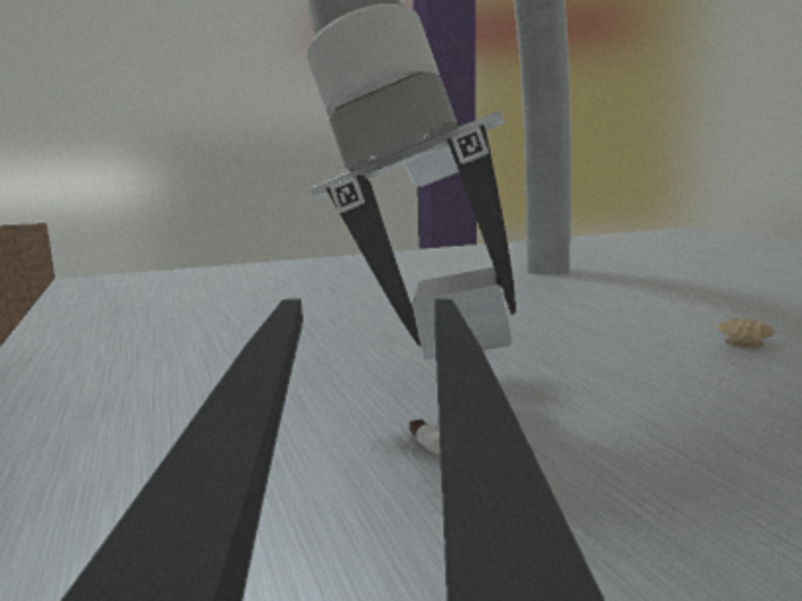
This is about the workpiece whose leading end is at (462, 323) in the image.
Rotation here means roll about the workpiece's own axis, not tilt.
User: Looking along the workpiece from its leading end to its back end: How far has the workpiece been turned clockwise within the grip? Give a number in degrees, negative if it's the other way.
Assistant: 10
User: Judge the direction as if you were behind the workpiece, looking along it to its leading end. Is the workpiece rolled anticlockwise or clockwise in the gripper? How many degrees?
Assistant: 10° anticlockwise
